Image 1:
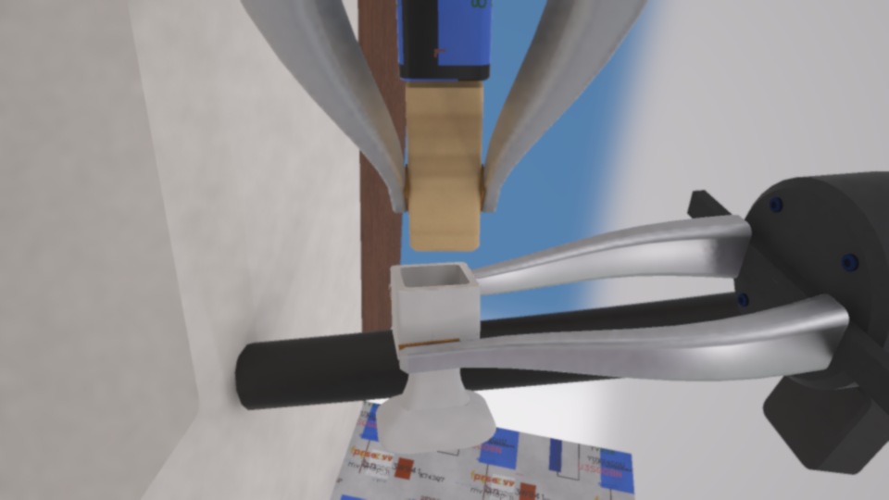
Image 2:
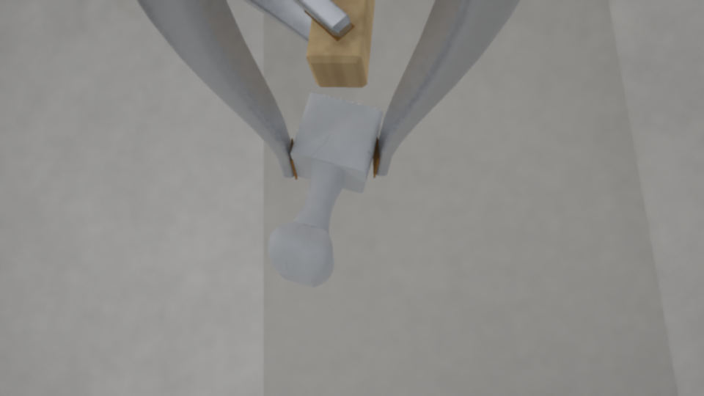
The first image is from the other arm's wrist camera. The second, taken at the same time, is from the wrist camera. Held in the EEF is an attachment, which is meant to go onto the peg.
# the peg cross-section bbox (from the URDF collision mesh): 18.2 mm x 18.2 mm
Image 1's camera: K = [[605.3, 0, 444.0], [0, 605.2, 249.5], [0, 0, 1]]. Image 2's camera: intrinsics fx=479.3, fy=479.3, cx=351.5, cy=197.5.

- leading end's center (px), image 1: (433, 275)
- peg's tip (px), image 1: (444, 239)
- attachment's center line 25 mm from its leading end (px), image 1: (434, 353)
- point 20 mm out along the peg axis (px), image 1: (444, 302)
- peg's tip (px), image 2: (337, 75)
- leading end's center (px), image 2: (346, 116)
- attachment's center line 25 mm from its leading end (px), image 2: (325, 186)
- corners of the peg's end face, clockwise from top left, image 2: (310, 62), (356, 63), (361, 87), (319, 87)
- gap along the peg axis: 13.3 mm
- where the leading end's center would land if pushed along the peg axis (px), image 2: (350, 81)
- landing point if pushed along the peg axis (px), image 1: (433, 233)
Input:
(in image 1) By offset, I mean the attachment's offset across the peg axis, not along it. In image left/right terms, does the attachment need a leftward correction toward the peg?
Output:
No
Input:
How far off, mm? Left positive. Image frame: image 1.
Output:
3.2 mm
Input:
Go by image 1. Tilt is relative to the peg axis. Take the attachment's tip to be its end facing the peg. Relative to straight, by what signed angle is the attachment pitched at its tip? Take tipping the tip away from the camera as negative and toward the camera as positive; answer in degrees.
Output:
-10°
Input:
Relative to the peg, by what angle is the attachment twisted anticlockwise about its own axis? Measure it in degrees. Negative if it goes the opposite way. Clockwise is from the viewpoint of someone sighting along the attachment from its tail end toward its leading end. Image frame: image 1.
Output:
-9
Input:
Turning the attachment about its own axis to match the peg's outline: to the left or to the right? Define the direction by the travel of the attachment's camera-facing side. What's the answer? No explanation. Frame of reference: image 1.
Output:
left
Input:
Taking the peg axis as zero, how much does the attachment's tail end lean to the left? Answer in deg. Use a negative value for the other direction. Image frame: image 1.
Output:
0
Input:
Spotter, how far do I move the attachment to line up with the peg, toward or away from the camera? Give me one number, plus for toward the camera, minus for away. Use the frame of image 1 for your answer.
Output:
+3.9 mm
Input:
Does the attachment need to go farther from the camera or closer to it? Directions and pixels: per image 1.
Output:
Closer to the camera, by 3.9 mm.
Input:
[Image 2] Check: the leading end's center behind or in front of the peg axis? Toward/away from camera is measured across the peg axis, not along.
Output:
behind
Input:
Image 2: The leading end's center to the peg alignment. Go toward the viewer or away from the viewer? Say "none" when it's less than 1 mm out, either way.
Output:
toward
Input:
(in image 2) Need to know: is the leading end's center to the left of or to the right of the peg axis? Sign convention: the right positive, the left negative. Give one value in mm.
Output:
4.5
